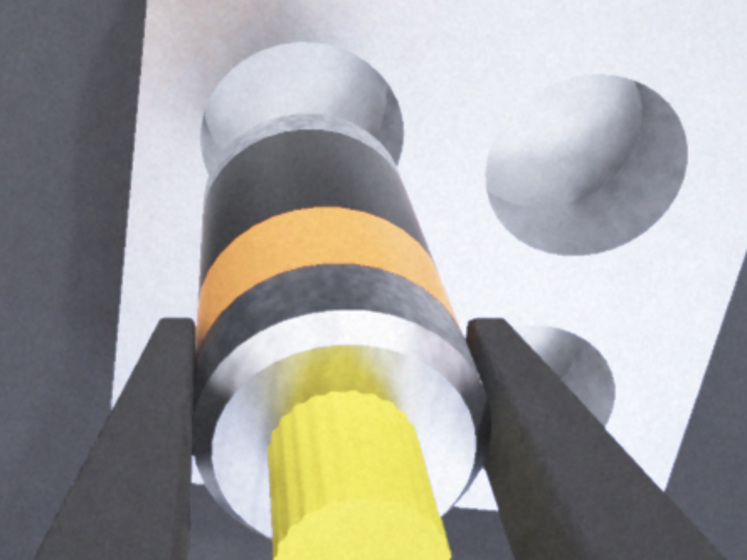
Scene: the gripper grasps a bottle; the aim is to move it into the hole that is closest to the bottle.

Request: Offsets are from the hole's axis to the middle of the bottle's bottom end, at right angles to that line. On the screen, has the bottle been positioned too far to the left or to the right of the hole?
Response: It has been positioned too far to the left.
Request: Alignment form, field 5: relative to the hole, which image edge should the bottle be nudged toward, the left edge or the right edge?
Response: Right edge
